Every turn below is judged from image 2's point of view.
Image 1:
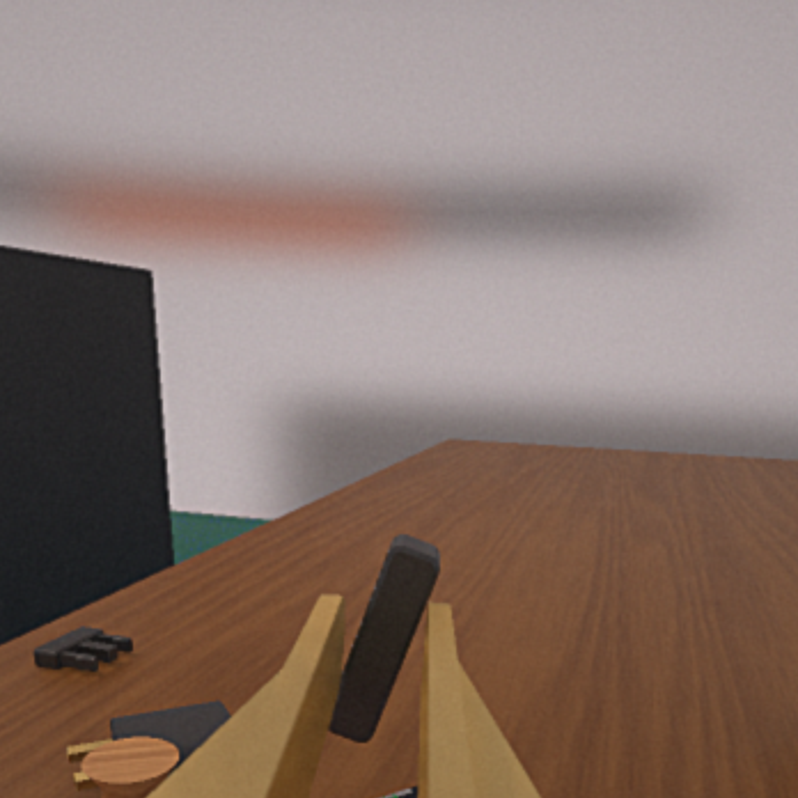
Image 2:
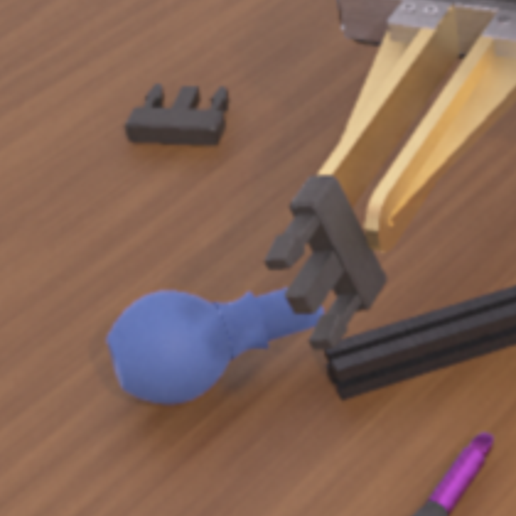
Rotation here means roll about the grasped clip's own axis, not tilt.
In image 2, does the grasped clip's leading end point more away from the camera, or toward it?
toward
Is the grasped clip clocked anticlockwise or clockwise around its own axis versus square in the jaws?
anticlockwise
